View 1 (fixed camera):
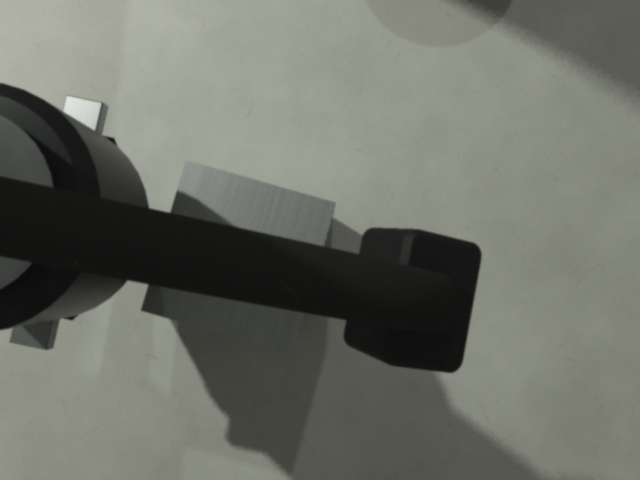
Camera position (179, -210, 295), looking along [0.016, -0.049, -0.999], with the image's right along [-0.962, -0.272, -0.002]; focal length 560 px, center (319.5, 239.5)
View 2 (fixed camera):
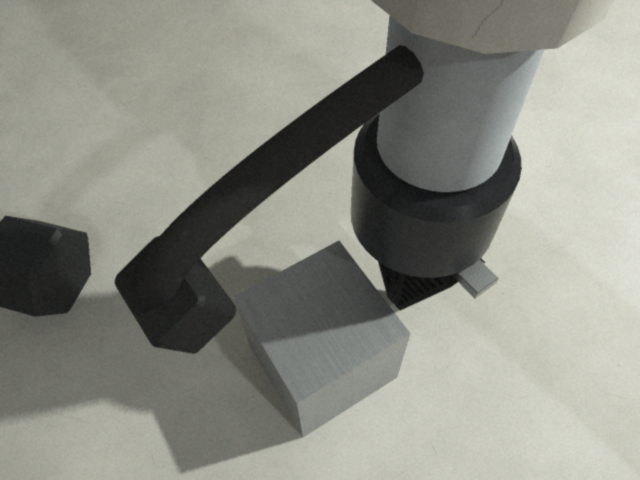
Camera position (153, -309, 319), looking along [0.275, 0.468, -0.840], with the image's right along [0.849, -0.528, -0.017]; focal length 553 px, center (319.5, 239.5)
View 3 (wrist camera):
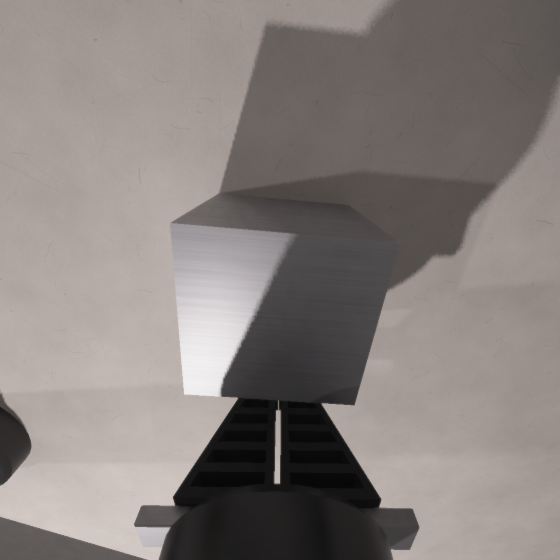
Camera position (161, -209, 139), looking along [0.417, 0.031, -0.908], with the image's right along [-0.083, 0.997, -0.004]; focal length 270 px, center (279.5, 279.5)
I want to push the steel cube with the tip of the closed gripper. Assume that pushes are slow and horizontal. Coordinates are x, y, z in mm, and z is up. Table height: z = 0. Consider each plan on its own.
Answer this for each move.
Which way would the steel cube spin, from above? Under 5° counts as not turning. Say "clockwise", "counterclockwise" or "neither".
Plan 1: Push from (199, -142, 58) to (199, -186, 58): counterclockwise
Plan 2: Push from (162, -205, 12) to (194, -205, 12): neither
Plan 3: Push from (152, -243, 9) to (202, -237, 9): counterclockwise
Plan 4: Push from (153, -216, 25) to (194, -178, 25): clockwise
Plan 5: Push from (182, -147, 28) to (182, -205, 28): counterclockwise
